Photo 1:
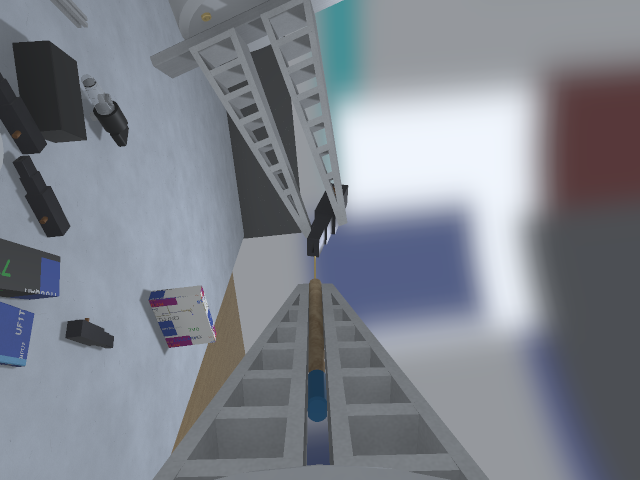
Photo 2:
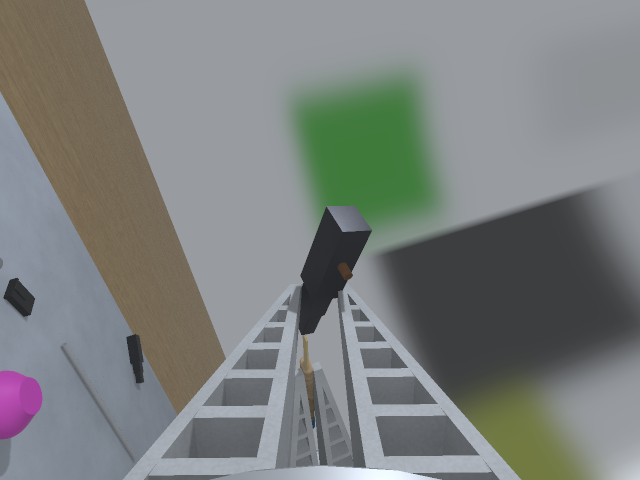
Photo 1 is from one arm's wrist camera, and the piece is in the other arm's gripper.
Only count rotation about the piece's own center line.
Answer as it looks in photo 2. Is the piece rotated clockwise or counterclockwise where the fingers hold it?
counterclockwise

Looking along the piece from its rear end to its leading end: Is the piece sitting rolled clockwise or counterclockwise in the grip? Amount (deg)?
counterclockwise, 23°

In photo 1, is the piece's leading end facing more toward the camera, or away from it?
toward

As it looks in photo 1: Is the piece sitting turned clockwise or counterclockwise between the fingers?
clockwise

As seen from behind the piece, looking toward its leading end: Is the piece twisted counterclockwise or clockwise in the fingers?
counterclockwise
